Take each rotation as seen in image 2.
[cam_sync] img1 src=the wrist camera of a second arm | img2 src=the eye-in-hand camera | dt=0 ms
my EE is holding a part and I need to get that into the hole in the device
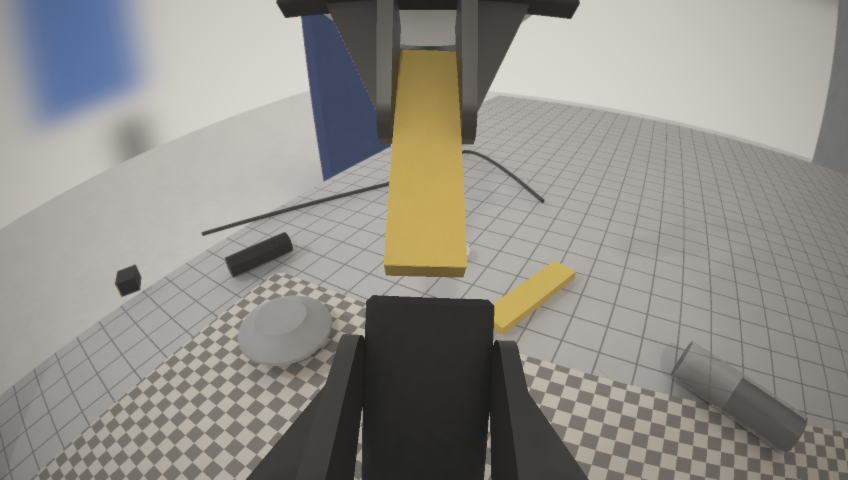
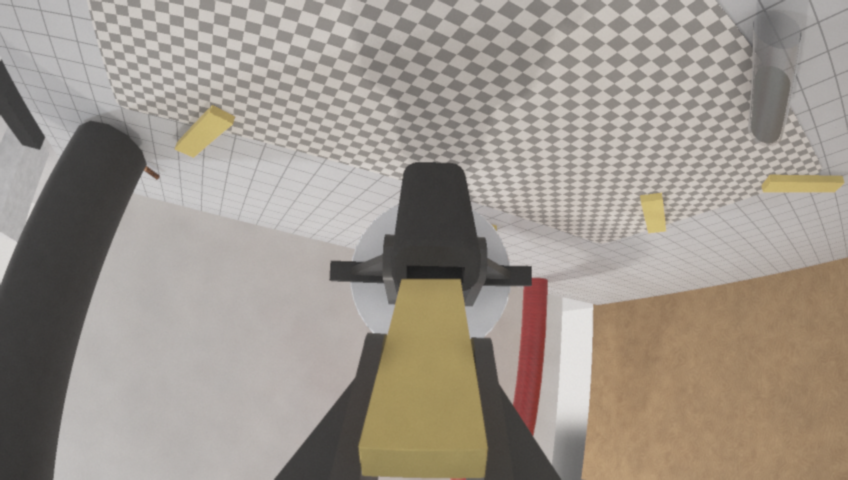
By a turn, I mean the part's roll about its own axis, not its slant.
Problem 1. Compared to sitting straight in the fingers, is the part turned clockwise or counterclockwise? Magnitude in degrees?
2° counterclockwise

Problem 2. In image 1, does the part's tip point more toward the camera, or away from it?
toward
